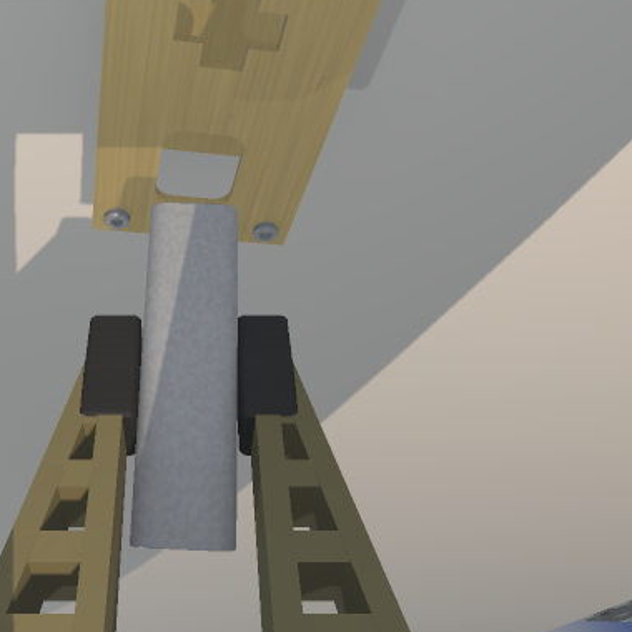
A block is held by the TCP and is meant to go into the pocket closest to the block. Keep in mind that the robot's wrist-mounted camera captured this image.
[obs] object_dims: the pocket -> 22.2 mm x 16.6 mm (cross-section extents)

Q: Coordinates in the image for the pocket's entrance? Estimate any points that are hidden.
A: [198, 170]
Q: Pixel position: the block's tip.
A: [194, 223]
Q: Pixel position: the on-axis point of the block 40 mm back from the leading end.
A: [185, 478]
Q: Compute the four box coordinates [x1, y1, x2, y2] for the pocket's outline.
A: [153, 129, 247, 206]
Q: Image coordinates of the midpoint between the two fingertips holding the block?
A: [188, 336]
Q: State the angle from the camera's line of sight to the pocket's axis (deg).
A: 49°
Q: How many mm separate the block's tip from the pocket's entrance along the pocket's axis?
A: 22.7 mm
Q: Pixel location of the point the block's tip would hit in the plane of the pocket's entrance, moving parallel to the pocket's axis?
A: [194, 130]
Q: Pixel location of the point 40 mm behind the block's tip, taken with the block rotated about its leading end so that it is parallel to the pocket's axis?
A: [193, 462]
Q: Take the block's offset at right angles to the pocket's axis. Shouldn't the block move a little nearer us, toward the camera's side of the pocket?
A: No
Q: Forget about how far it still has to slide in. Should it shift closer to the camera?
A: No
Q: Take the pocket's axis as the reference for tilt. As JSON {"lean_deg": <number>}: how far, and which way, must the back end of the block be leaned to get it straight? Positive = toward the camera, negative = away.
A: {"lean_deg": 18}
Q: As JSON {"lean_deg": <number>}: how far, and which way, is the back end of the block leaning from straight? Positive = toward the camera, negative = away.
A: {"lean_deg": -18}
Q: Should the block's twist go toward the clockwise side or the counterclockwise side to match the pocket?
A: clockwise
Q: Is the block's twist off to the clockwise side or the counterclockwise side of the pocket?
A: counterclockwise
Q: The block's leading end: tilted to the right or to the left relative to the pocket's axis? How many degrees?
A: right, 2°
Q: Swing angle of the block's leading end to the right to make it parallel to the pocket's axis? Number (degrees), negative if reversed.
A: -2
